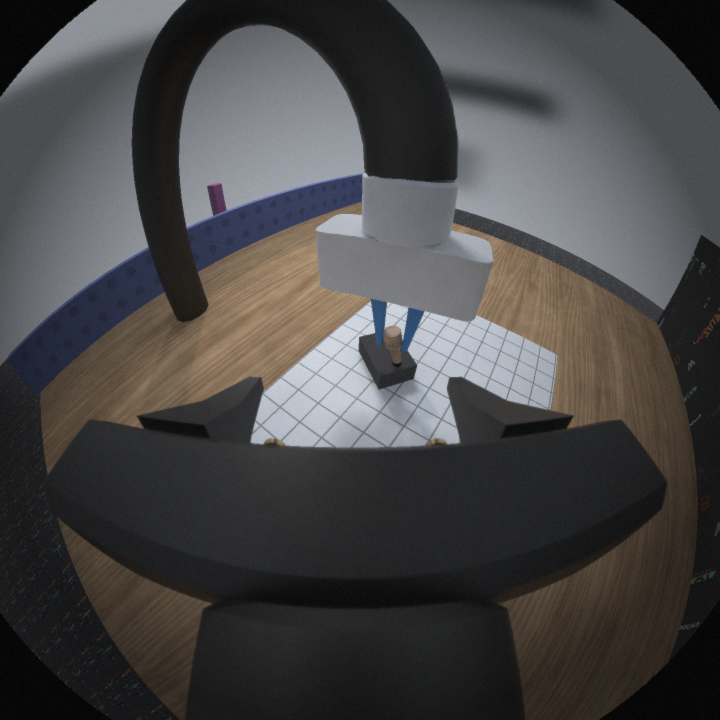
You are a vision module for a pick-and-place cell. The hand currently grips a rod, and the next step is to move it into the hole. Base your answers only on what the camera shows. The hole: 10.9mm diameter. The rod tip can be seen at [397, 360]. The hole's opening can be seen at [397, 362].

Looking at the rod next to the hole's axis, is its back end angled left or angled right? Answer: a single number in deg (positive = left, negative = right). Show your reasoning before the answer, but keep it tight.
Tip at [397, 360]
30 mm back along its center line: [393, 342]
If it were straight, that would be at [400, 342]
The difference has a component of 6.5 px left
At about 0.92 px/mm, that's 6.5 / 0.92 = 7.1 mm
Its back end leans asin(7.1 / 30) = 14° that way, so its tip points right
Answer: 14
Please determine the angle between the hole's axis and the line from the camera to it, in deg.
43°
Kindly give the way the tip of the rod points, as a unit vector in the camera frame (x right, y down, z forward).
[0.23, 0.69, 0.68]
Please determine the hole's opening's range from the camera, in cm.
32.1 cm
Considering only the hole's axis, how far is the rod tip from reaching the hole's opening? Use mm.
4.6 mm
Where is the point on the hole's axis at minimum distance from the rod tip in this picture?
[397, 360]
